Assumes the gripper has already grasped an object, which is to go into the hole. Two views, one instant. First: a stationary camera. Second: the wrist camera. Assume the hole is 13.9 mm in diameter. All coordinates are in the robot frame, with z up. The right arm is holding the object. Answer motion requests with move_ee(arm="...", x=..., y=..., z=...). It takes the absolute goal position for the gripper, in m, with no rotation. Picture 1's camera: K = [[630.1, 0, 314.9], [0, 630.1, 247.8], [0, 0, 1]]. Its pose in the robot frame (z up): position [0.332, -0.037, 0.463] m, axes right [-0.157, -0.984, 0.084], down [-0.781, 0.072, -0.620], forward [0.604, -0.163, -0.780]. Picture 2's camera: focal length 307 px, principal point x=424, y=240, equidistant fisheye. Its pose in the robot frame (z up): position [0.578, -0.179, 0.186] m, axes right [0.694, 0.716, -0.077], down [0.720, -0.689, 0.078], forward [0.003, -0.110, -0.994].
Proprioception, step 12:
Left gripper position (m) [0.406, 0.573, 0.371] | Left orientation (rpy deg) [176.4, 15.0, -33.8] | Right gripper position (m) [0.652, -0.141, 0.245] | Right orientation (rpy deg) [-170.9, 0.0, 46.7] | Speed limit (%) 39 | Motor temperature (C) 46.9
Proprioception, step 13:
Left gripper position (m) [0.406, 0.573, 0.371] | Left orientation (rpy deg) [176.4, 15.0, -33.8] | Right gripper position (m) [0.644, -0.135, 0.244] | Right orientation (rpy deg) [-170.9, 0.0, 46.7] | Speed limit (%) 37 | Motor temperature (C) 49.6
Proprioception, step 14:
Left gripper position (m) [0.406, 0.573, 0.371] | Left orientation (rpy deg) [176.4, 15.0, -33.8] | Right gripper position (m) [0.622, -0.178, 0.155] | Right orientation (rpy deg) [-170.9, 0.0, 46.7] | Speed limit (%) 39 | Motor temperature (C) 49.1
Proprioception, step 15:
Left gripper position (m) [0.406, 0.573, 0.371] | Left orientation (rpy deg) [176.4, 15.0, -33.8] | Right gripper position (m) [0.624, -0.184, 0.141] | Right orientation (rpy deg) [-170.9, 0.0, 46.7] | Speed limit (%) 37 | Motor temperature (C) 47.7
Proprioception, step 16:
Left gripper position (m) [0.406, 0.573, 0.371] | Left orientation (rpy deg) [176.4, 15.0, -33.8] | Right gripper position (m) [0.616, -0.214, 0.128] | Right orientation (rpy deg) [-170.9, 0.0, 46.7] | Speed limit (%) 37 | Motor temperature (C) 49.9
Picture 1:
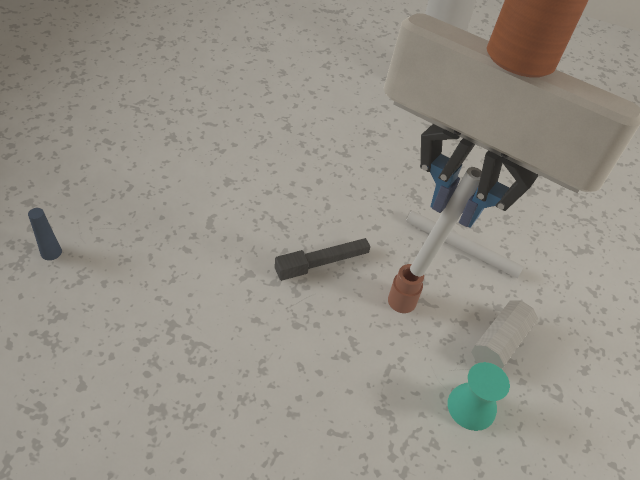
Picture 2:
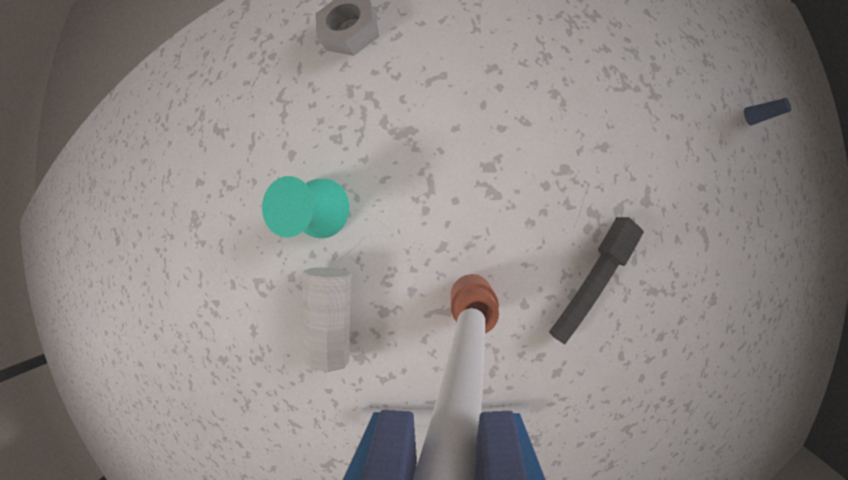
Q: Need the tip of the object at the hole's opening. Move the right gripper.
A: move_ee(arm="right", x=0.619, y=-0.211, z=0.119)
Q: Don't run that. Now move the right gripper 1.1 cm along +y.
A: move_ee(arm="right", x=0.616, y=-0.203, z=0.128)
